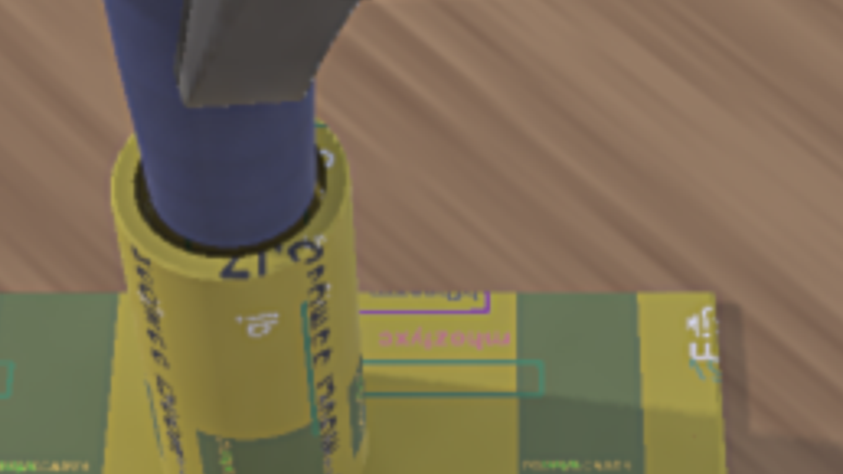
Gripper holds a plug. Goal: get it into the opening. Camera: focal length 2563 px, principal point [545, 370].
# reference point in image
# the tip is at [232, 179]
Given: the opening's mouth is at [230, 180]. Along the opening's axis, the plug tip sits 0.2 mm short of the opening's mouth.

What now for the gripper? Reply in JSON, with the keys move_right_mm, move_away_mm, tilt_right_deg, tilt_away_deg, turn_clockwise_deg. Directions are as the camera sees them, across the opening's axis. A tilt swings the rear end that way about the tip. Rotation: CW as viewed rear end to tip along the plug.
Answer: {"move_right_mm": -0.2, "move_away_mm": 0.1, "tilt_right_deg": 0, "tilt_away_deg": 0, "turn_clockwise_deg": 0}
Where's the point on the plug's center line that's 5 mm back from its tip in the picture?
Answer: [228, 145]
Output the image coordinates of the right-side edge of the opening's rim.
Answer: [326, 169]
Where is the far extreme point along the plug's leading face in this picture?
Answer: [224, 116]
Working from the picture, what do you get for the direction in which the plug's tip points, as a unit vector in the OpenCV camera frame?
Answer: [-0.02, 0.56, 0.83]
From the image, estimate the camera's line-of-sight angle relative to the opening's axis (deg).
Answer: 38°
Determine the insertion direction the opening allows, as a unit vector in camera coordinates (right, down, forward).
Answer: [-0.02, 0.56, 0.83]
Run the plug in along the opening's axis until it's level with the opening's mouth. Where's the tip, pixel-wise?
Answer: [232, 181]
